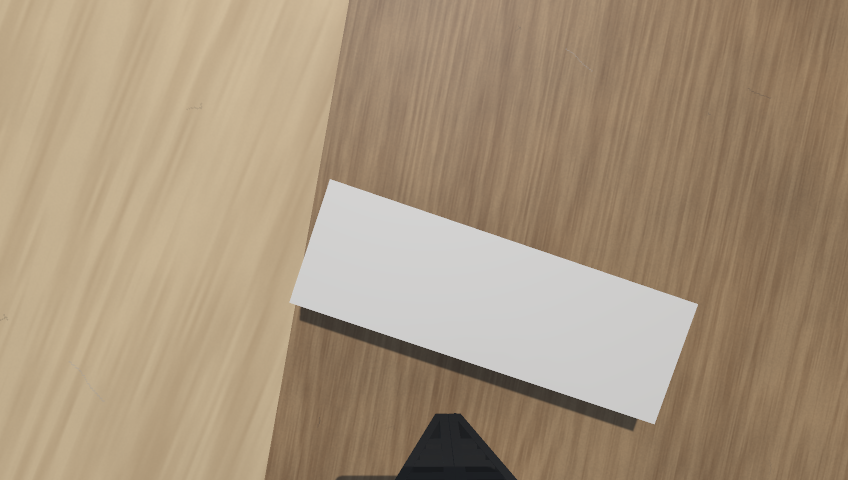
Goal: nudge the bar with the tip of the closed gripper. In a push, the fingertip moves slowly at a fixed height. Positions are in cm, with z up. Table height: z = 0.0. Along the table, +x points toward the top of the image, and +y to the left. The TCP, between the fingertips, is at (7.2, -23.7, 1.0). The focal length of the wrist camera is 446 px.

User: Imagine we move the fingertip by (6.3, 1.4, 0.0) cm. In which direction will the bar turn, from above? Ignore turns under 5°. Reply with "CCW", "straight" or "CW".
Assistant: CW

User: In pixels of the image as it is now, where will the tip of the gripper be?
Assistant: (407, 245)

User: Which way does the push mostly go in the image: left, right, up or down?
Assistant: up

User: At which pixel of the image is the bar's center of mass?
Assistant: (490, 299)

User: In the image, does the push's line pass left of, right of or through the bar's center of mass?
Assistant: Left of it
